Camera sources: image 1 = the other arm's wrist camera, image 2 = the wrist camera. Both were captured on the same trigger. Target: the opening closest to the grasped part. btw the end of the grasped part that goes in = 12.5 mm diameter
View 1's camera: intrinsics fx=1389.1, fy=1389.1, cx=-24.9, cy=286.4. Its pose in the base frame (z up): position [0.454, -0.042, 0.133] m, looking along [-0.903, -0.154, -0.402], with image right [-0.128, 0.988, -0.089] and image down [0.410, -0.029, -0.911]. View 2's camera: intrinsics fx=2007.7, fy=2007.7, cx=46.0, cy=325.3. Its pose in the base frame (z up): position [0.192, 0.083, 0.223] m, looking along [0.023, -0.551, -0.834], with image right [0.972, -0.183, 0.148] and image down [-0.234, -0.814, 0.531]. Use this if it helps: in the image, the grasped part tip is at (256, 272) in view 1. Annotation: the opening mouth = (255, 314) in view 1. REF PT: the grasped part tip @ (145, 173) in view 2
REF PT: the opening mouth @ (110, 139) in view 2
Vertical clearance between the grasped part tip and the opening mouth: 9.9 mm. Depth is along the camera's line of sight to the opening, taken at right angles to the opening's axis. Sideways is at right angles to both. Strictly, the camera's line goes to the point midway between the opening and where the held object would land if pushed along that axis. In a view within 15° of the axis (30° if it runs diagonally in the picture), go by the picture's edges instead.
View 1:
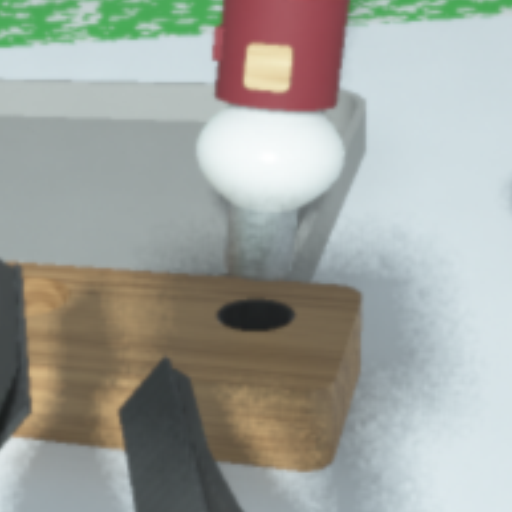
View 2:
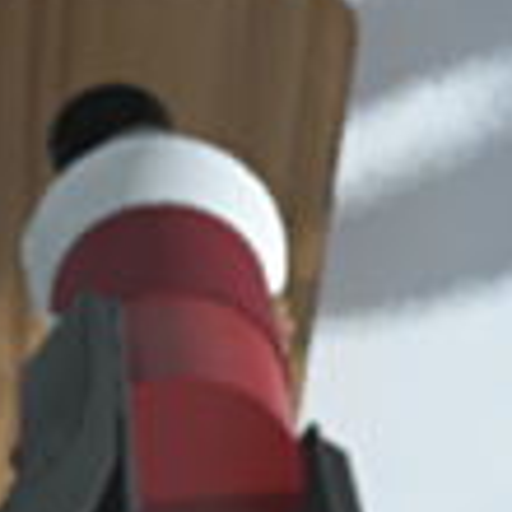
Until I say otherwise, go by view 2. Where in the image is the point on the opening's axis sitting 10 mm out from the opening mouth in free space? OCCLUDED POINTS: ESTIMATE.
(125, 180)
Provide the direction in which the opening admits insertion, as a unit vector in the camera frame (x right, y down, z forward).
[-0.15, -0.53, 0.83]
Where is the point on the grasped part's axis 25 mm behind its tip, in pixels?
(156, 269)
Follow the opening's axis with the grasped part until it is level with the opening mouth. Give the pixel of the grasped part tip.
(129, 134)
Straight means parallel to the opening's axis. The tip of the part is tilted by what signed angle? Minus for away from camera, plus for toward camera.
-8°
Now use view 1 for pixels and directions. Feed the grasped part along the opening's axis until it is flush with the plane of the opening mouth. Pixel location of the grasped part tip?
(257, 320)
